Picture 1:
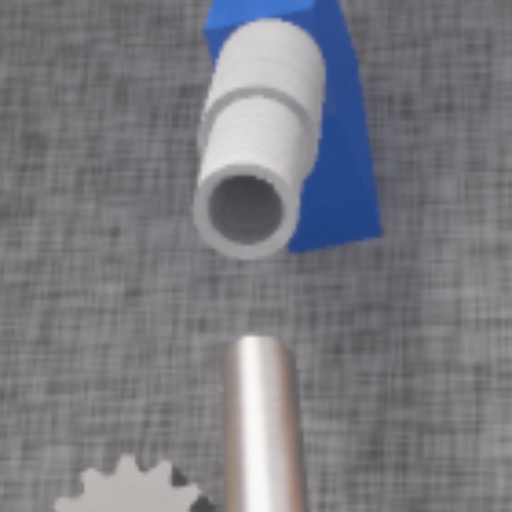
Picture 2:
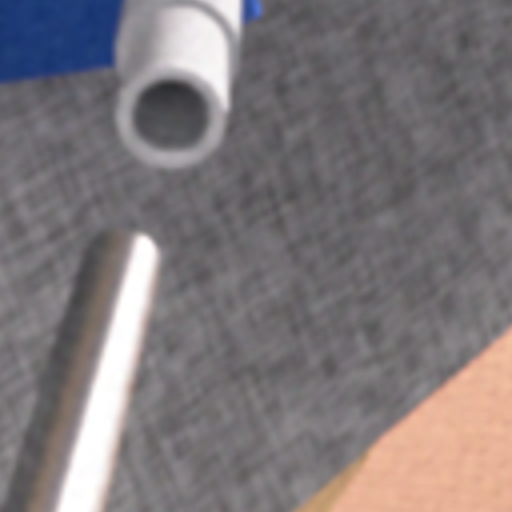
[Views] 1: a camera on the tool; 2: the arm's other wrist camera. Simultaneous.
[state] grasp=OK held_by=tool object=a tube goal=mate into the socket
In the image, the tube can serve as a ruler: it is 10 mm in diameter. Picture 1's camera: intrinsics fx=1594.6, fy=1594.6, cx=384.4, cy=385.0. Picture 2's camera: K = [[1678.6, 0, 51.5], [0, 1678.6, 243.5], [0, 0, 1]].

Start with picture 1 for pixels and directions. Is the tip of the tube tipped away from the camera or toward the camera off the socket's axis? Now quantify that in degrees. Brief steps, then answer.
Tip at [258, 367]
20 mm back along its center line: [263, 464]
If it were straight, that would be at [246, 449]
The difference has a component of 13.4 px away from the camera
At about 7.04 px/mm, that's 13.4 / 7.04 = 1.9 mm
Its back end leans asin(1.9 / 20) = 5° that way, so its tip points toward the camera
Answer: Toward, 5°

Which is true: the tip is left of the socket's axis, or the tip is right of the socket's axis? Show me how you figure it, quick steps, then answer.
Tip at [258, 367], socket at [245, 211]
Gap along the axis ≈ 36.4 mm
Pushed straight in, it lands at [274, 248]
Its miss has a component of 35.1 px right
Scale that way ≈ 6.75 px/mm
Offset = 35.1 / 6.75 = 5.2 mm
Answer: Right

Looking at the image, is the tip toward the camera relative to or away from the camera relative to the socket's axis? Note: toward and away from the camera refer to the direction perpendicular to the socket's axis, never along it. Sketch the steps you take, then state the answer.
Picture 1: tip at [258, 367], socket at [245, 211]
Picture 2: tip at [121, 263], socket at [171, 118]
Let g be the gap along the axis, d the offset away from picture 1's camera, and s the offset to the right in picture 1
s ≈ 5.2 mm
In picture 1 it looks 19.4 mm out along the axis: 0.41 g + 0.91 d - 0.02 s = 19.4
In picture 2 it looks -4.4 mm across the axis (right is positive): -0.99 d + 0.12 s = -4.4
Solving: g = 36.3 mm, d = 5.1 mm
Answer: Away

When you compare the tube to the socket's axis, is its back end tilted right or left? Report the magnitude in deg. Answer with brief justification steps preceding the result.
Tip at [258, 367]
20 mm back along its center line: [263, 464]
If it were straight, that would be at [246, 449]
The difference has a component of 19.6 px right
At about 8.39 px/mm, that's 19.6 / 8.39 = 2.3 mm
Its back end leans asin(2.3 / 20) = 7° that way, so its tip points left
Answer: Right, 7°
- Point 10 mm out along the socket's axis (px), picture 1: [240, 240]
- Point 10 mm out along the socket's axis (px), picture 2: [168, 144]
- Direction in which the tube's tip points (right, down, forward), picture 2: [0.19, -0.53, 0.83]
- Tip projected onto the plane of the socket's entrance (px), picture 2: [137, 152]
